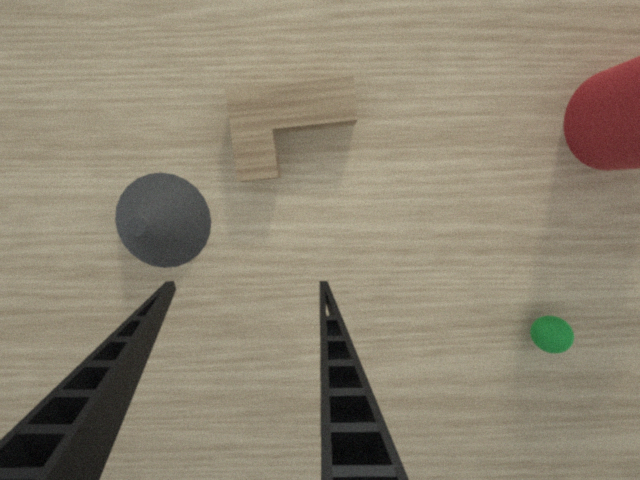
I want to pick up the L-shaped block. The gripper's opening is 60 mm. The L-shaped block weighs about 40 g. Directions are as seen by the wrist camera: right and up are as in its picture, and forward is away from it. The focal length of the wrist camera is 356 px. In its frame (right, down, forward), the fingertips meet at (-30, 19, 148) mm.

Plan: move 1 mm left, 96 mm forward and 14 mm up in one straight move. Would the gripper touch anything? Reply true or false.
false

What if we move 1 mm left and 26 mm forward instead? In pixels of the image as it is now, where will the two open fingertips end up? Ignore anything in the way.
(194, 278) and (316, 278)

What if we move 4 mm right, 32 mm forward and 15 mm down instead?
(209, 306) and (327, 306)
